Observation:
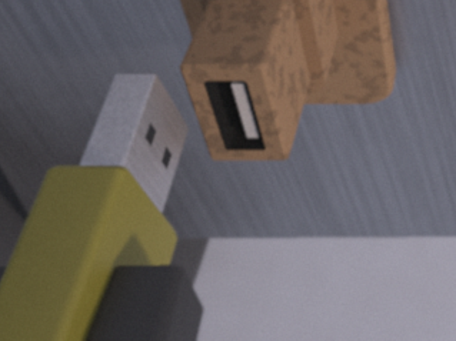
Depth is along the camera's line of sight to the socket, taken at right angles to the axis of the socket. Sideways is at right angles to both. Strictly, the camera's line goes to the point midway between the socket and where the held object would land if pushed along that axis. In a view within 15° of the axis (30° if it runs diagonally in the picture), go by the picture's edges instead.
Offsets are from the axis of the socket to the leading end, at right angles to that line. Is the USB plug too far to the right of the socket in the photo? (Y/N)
N

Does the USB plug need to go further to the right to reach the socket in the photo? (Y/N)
Y

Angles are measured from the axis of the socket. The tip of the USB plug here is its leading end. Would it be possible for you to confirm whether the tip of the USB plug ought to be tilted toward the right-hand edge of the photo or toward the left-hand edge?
It ought to be tilted toward the right-hand edge.

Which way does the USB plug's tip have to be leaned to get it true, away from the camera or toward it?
Away

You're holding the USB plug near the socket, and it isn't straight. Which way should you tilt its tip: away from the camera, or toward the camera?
away

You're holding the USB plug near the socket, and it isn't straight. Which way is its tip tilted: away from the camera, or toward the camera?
toward
